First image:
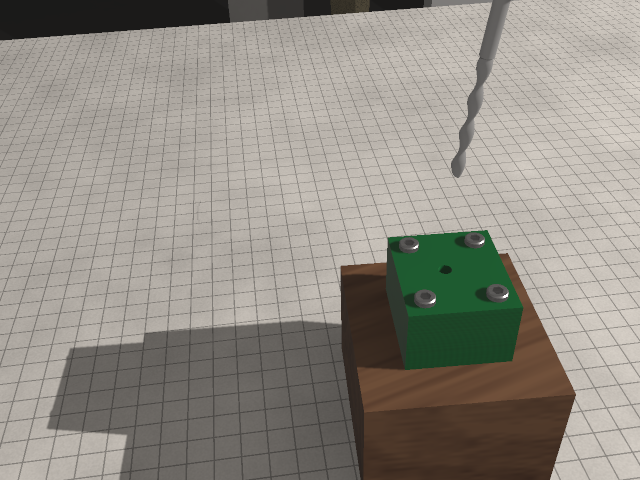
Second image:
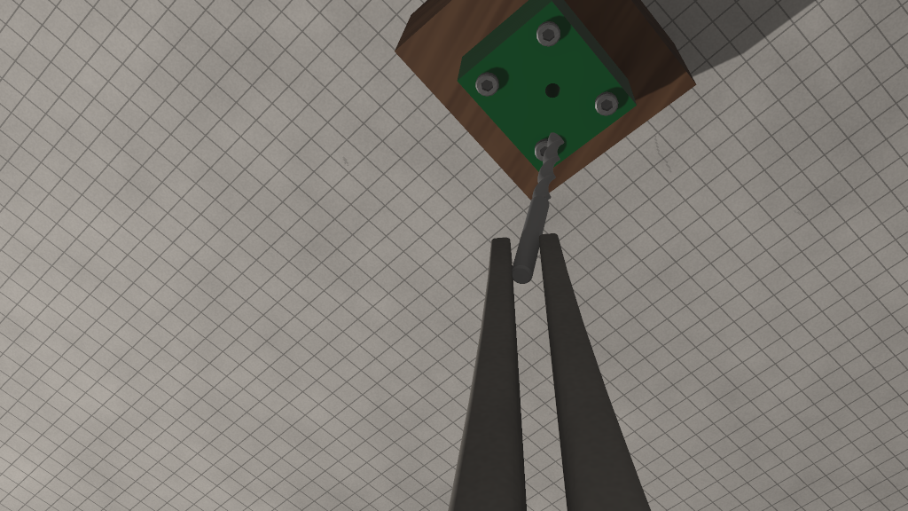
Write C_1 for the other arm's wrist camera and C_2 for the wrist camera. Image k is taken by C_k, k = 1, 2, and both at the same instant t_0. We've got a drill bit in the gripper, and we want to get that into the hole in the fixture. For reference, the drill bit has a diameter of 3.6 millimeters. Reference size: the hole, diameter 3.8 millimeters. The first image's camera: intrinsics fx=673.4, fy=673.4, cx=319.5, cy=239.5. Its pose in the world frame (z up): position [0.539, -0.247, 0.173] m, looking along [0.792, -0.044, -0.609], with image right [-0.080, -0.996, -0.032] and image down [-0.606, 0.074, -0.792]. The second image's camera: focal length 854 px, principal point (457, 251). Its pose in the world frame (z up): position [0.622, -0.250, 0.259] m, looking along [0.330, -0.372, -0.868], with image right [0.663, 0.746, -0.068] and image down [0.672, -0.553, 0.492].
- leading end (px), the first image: (455, 173)
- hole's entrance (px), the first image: (445, 269)
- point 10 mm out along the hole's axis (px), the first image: (448, 241)
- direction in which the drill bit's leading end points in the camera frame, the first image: [-0.08, 0.75, 0.66]
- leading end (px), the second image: (556, 138)
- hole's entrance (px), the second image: (552, 90)
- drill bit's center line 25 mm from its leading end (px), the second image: (544, 187)
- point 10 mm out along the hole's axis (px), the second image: (553, 104)
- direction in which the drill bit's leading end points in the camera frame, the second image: [0.20, -0.50, 0.84]
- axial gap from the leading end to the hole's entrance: 32.0 mm
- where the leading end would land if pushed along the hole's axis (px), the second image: (552, 90)
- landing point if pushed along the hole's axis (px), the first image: (445, 269)
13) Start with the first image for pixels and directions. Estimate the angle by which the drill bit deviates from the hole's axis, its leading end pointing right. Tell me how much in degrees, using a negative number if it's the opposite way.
-7
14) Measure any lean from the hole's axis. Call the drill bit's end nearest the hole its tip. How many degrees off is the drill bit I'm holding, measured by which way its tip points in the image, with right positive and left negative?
-7°
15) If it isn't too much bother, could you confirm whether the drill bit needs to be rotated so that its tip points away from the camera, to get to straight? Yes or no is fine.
No
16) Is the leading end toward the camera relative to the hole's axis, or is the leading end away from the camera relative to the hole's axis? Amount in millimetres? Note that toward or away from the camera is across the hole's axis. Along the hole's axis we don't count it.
0.0 mm
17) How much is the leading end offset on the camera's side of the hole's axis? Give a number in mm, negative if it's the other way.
0.0
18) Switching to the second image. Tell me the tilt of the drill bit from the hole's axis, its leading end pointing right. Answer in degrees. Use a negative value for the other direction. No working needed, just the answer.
+8
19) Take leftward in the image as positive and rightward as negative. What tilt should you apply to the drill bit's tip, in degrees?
8°
